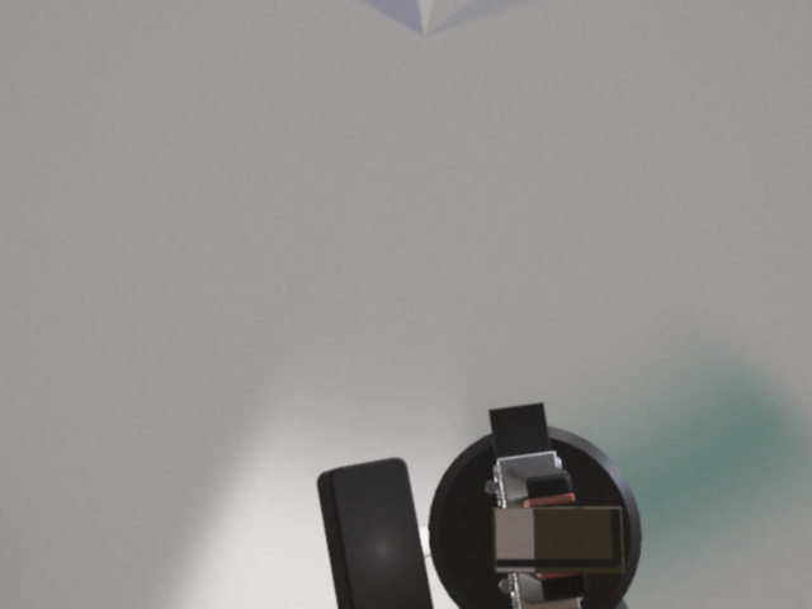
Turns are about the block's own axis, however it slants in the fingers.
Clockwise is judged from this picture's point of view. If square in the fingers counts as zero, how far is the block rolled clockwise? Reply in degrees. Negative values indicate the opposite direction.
7
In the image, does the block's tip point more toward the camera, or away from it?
toward
